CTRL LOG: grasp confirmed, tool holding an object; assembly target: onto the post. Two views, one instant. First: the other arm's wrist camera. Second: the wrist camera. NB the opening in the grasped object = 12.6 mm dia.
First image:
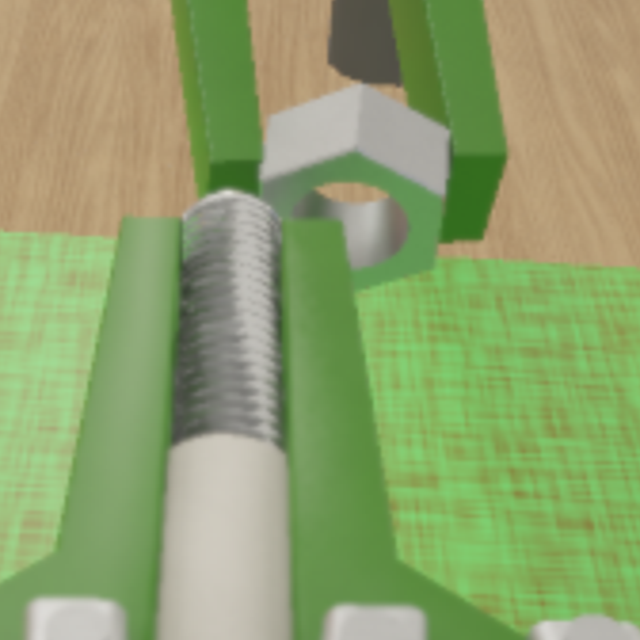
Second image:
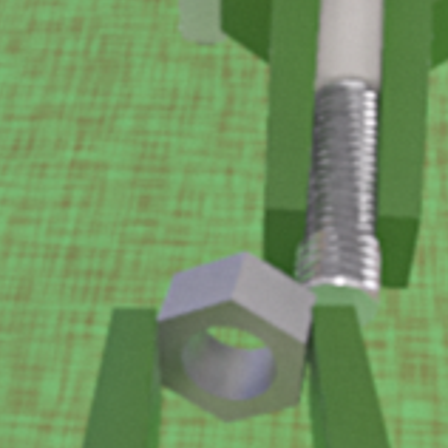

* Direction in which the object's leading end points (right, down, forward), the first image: [-0.14, 0.76, -0.64]
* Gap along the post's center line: 2.4 mm
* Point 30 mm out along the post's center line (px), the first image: (233, 101)
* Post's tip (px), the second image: (335, 308)
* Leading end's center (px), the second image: (243, 314)
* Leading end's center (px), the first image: (348, 226)
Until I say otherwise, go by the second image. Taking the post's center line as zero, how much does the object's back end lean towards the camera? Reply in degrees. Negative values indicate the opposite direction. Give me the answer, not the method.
12.1
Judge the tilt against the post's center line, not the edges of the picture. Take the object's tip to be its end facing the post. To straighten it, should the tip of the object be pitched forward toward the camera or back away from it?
The tip should be pitched forward toward the camera.
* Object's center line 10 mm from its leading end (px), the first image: (355, 162)
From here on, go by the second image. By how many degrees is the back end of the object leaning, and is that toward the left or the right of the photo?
6.1°, toward the left.
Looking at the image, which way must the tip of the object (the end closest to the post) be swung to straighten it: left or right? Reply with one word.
left
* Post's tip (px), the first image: (230, 238)
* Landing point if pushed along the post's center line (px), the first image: (350, 239)
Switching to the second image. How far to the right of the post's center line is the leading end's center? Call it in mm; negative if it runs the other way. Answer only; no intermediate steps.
-12.5
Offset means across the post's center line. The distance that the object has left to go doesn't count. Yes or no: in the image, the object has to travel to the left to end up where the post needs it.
No
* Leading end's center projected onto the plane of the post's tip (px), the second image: (245, 301)
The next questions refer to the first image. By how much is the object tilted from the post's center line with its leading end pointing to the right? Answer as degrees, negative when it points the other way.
-6.9
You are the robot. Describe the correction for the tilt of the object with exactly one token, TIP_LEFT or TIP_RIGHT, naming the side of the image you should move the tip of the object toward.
TIP_RIGHT
